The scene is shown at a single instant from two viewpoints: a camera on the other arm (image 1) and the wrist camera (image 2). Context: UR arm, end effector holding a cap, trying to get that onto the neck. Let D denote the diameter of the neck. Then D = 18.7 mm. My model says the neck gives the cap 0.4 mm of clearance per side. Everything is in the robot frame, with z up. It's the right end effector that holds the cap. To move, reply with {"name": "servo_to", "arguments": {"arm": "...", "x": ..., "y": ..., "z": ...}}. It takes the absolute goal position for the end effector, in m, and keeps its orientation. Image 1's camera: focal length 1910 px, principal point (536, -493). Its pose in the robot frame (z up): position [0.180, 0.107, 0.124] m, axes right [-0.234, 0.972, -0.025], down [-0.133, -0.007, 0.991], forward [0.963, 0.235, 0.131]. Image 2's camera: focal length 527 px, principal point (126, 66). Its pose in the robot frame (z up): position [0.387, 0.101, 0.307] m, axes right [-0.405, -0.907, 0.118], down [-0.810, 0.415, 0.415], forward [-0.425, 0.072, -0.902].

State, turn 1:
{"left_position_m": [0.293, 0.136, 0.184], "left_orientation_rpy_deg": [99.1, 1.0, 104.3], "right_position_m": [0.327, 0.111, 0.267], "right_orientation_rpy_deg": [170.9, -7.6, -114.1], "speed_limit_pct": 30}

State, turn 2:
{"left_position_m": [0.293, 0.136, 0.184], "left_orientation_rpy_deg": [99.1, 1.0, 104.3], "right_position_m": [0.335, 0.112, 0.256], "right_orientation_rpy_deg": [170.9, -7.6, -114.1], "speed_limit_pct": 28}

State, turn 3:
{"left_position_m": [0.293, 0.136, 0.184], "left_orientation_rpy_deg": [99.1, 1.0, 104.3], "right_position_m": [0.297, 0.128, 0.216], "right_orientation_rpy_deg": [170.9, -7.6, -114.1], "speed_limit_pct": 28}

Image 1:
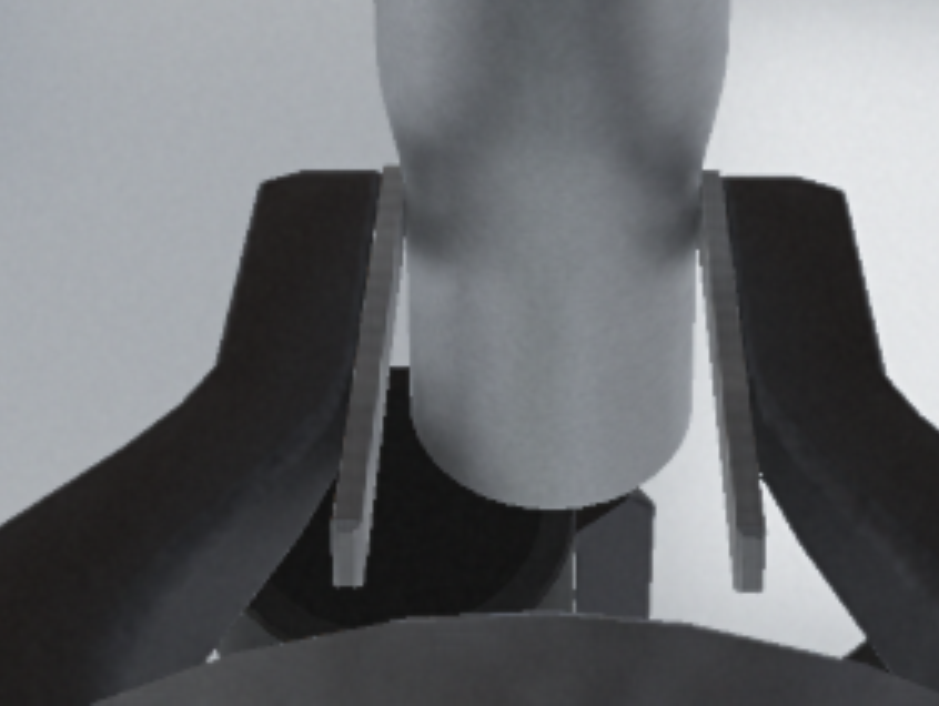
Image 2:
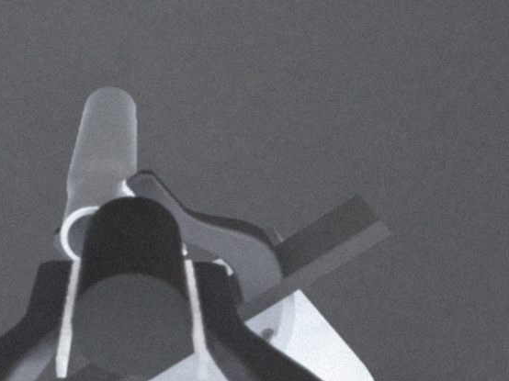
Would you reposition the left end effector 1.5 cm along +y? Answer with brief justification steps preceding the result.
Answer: Now at [0.293, 0.136, 0.184]
Move by [0.000, 0.015, 0.000]
x: 0.293 + 0.000 = 0.293
y: 0.136 + 0.015 = 0.151
z: 0.184 + 0.000 = 0.184
So: {"name": "servo_to", "arguments": {"arm": "left", "x": 0.293, "y": 0.151, "z": 0.184}}
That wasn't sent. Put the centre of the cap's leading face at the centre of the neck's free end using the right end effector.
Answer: {"name": "servo_to", "arguments": {"arm": "right", "x": 0.296, "y": 0.138, "z": 0.210}}
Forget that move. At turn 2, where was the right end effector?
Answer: [0.335, 0.112, 0.256]
